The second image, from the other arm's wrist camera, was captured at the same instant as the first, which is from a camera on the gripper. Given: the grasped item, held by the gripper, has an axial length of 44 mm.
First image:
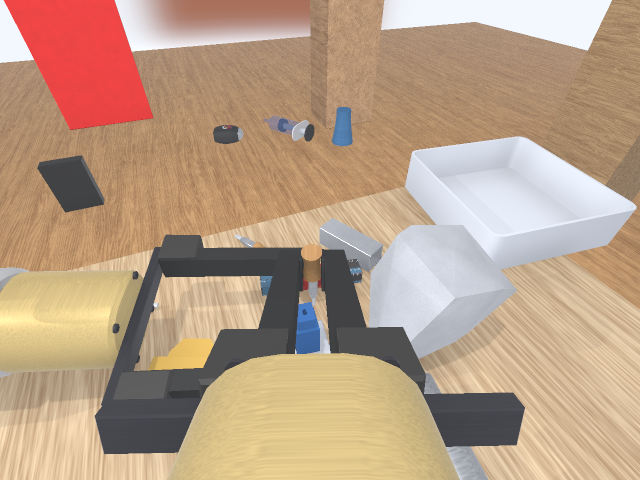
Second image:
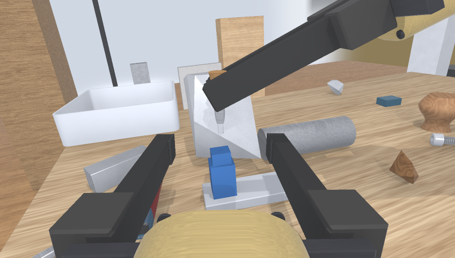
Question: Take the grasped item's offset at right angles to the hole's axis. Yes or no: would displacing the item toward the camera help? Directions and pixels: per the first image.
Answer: No

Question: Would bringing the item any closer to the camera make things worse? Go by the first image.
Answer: Yes

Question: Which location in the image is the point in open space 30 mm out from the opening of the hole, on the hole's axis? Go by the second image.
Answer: [216, 109]

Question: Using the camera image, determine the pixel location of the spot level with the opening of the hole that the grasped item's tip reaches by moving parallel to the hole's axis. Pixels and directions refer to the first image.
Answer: [313, 313]

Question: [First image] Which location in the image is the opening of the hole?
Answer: [304, 312]

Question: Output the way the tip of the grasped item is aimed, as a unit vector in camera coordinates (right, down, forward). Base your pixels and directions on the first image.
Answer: [0.01, 0.72, 0.69]

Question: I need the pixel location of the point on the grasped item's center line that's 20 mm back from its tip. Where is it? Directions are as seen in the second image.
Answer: [219, 106]

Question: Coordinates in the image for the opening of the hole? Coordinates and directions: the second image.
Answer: [220, 150]

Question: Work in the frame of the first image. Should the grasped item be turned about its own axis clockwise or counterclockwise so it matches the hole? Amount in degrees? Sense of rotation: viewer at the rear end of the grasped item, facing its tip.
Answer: Hard to tell from this view: probably between 8° counterclockwise and 51° counterclockwise. I'd look again from closer, or from another side.

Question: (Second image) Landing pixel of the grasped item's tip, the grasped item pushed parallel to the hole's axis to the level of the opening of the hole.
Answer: [222, 146]

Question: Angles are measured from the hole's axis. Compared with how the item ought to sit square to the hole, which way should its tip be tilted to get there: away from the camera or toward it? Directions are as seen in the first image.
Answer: Toward it

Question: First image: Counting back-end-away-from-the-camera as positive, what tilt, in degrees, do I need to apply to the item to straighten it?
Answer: 2 degrees

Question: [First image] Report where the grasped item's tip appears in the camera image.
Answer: [313, 303]

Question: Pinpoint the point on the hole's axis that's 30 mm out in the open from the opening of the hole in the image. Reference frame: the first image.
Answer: [303, 280]

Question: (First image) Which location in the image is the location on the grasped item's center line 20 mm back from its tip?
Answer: [312, 281]

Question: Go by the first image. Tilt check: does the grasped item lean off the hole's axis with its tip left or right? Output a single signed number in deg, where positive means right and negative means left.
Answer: 1

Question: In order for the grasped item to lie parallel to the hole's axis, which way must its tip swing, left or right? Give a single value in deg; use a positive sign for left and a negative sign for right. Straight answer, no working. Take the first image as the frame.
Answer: 1

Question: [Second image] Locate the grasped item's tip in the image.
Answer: [220, 133]

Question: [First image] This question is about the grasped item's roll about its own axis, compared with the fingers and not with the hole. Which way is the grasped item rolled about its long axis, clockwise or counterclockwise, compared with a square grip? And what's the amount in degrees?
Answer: Can't tell exactly from this view: probably between 10° clockwise and 32° counterclockwise. I'd look again from closer, or from another side.
